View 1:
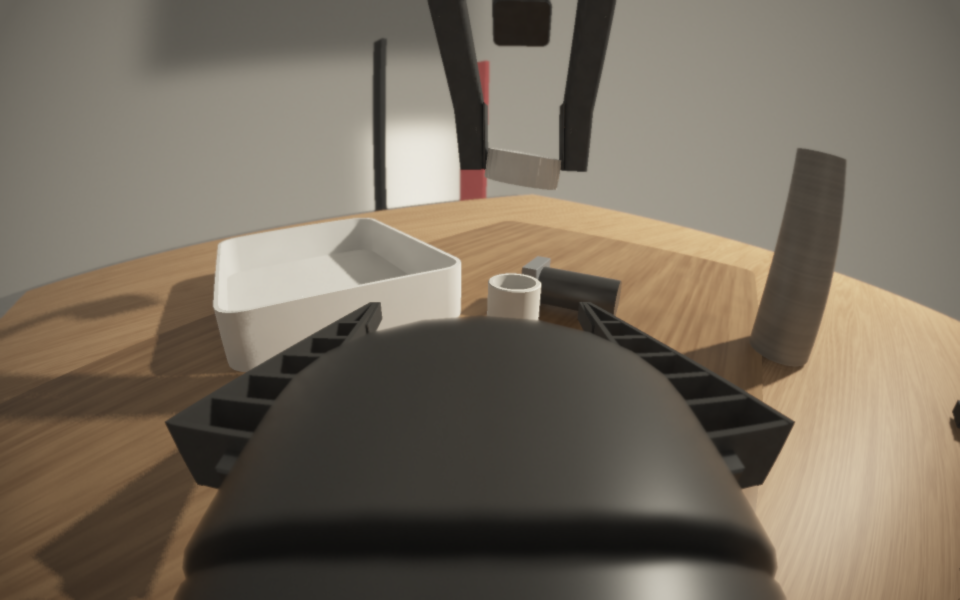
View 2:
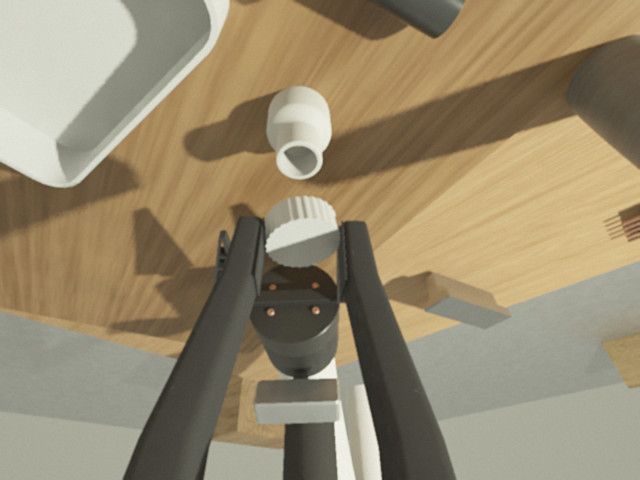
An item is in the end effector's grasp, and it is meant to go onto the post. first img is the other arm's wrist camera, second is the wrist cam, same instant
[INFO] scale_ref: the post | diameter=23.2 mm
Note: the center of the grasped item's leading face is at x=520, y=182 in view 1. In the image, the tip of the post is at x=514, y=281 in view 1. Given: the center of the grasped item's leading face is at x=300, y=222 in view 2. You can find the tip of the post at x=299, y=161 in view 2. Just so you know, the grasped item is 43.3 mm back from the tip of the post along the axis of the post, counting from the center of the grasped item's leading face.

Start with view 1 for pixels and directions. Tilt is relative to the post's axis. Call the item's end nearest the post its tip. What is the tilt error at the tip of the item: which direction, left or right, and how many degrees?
Left, 7.2°
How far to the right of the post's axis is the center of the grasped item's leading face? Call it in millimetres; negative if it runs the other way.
0.5
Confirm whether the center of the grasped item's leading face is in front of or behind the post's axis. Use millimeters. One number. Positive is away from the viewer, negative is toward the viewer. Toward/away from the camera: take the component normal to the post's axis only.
0.8
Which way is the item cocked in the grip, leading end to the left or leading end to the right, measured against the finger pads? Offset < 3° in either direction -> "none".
left
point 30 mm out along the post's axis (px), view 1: x=518, y=213
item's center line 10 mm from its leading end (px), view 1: x=524, y=158
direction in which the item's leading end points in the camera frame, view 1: [-0.15, 0.91, 0.39]
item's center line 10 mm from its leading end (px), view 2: x=303, y=240
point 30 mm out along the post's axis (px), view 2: x=299, y=202
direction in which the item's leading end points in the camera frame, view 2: [-0.16, -0.76, 0.63]
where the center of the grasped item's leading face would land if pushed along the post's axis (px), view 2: x=300, y=160
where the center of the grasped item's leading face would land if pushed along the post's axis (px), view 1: x=515, y=281
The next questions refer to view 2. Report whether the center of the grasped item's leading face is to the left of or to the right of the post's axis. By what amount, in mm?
0.5 mm right
